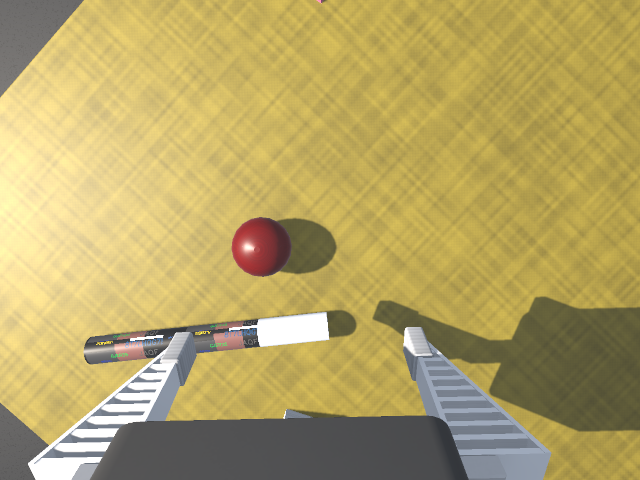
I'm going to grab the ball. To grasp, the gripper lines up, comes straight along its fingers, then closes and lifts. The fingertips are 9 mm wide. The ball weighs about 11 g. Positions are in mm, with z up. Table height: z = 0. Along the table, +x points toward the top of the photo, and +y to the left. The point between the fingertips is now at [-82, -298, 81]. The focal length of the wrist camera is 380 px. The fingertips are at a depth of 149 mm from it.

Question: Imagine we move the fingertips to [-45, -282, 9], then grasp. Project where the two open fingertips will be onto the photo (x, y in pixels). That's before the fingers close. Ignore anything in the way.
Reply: [208, 239] and [350, 236]

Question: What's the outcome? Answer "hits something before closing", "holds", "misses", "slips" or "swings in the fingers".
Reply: holds

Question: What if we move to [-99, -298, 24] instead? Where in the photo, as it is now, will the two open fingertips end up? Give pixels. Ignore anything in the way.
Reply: [230, 340] and [380, 336]

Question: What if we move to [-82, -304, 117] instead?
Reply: [176, 385] and [451, 379]

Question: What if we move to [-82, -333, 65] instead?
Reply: [287, 331] and [475, 327]

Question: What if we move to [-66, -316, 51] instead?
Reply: [254, 290] and [428, 286]
